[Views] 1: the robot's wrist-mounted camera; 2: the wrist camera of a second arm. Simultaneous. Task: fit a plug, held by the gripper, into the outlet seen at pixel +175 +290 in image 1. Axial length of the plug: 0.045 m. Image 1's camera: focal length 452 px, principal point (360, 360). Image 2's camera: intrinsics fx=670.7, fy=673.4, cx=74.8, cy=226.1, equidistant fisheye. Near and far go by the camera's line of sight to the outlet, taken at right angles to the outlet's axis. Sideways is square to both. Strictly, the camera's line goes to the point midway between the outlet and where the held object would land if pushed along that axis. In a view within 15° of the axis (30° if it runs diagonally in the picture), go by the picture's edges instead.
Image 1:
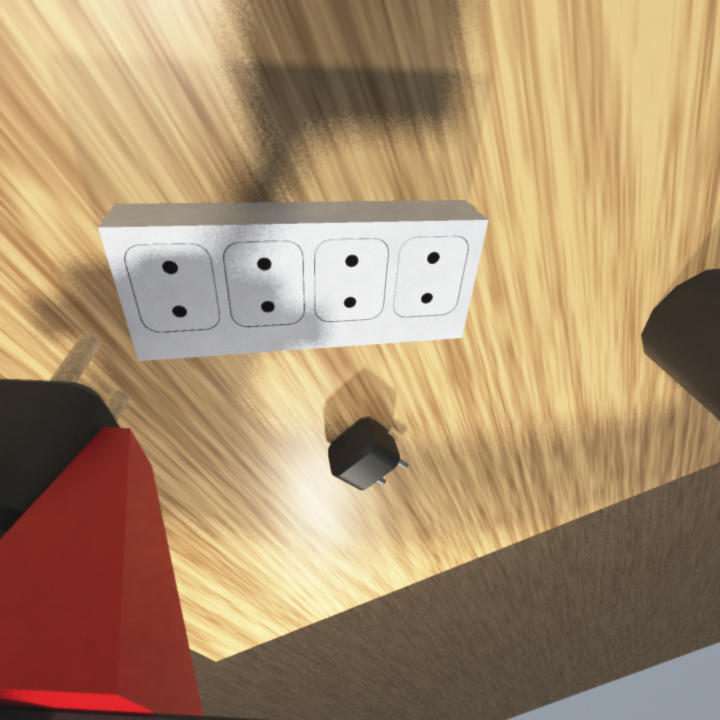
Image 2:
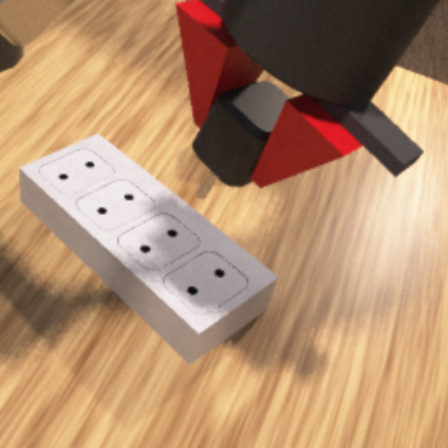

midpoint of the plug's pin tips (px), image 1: (107, 368)
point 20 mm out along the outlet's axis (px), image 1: (168, 317)
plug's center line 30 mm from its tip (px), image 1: (39, 481)
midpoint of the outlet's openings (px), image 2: (206, 281)
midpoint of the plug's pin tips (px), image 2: (214, 189)
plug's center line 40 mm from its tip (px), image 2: (260, 115)
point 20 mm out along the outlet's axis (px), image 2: (213, 253)
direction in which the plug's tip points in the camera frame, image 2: [-0.29, 0.63, 0.72]
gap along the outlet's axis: 70 mm
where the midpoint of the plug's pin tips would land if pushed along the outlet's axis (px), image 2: (188, 303)
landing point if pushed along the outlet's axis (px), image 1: (153, 249)

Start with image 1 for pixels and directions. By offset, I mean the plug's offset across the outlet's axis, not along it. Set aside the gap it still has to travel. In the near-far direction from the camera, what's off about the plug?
It's too near the camera.

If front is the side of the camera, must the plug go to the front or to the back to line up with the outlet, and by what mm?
To the back, 13 mm.

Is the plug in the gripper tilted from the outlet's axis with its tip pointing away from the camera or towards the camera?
towards

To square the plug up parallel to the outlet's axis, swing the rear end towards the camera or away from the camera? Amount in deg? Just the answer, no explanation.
towards, 14°

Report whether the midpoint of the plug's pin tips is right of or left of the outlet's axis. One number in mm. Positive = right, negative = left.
-11

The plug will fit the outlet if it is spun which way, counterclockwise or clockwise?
clockwise

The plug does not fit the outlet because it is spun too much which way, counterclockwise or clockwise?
counterclockwise
